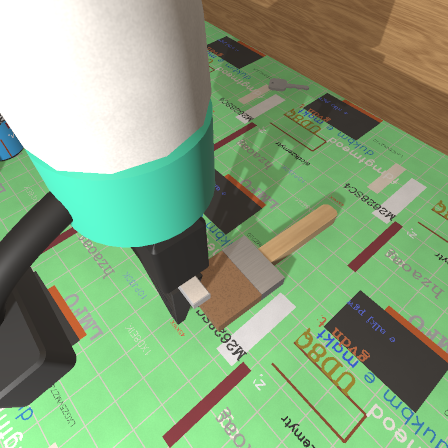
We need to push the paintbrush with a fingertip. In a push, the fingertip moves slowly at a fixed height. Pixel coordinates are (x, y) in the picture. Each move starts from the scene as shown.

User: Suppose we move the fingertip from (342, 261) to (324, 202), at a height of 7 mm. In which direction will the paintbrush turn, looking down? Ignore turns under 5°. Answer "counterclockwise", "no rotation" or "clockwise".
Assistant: counterclockwise

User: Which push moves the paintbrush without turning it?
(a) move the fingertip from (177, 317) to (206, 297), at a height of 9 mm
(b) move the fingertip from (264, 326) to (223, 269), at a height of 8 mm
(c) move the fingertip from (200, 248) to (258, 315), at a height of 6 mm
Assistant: (a)

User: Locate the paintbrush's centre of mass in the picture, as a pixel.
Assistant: (256, 263)

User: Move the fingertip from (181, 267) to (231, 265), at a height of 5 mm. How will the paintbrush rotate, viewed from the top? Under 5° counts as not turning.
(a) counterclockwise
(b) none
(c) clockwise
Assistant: a

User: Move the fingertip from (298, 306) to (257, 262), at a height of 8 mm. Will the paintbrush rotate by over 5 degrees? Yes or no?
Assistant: No

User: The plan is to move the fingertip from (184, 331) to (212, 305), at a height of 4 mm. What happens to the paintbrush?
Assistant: It slides along with almost no turn.

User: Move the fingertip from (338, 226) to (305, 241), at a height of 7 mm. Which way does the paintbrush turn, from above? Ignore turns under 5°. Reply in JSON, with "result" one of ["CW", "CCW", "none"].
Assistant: {"result": "none"}

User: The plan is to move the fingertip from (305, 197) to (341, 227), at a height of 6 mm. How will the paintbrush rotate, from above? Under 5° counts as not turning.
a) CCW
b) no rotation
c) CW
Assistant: c

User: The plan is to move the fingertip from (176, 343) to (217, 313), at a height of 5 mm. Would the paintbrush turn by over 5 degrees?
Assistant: No.

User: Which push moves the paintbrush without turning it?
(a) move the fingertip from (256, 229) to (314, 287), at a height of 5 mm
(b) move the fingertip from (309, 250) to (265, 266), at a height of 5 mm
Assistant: (b)
